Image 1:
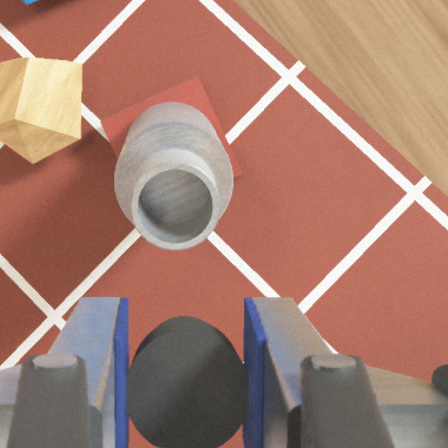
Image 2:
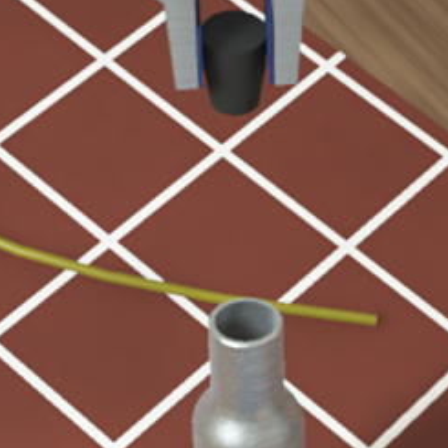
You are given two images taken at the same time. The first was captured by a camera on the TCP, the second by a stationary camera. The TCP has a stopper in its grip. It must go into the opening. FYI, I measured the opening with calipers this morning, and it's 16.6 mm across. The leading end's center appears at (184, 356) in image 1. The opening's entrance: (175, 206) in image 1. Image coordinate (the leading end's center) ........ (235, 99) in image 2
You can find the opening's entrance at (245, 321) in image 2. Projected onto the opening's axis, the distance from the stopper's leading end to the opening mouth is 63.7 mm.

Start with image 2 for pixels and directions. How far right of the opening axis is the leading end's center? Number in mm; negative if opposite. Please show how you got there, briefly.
Leading end at (235, 99), opening at (245, 321)
Gap along the axis ≈ 63.7 mm
Pushed straight in, it lands at (240, 292)
Its miss has a component of 4.2 px left
Scale that way ≈ 3.73 px/mm
Offset = 4.2 / 3.73 = 1.1 mm
=> -1.1

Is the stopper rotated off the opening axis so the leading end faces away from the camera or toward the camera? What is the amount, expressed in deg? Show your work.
Leading end at (235, 99)
20 mm back along its center line: (233, 38)
If it were straight, that would be at (233, 32)
The difference has a component of 5.4 px toward the camera
At about 2.21 px/mm, that's 5.4 / 2.21 = 2.4 mm
Its tail end leans asin(2.4 / 20) = 7° that way, so its leading end points away from the camera
=> away, 7°

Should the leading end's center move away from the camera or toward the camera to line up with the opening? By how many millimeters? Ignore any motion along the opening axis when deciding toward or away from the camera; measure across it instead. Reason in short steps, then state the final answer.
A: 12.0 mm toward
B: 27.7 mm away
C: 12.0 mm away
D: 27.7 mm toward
Leading end at (235, 99), opening at (245, 321)
Gap along the axis ≈ 63.7 mm
Pushed straight in, it lands at (240, 292)
Its miss has a component of 28.9 px away from the camera
Scale that way ≈ 2.41 px/mm
Offset = 28.9 / 2.41 = 12.0 mm
=> A

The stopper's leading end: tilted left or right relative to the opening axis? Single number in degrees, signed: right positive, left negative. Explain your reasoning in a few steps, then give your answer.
Leading end at (235, 99)
20 mm back along its center line: (233, 38)
If it were straight, that would be at (233, 32)
The difference has a component of 0.6 px right
At about 4.04 px/mm, that's 0.6 / 4.04 = 0.1 mm
Its tail end leans asin(0.1 / 20) = 0° that way
=> 0

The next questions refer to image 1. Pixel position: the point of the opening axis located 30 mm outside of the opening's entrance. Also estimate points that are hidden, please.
(177, 235)

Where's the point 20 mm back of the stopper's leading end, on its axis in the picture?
(187, 388)

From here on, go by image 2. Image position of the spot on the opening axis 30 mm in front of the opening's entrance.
(243, 232)

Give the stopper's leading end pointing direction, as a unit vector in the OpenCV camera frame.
[0.05, 0.73, 0.68]

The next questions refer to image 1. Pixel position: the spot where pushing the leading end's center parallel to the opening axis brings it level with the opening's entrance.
(178, 259)

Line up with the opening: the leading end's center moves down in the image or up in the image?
up

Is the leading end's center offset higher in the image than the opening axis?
no
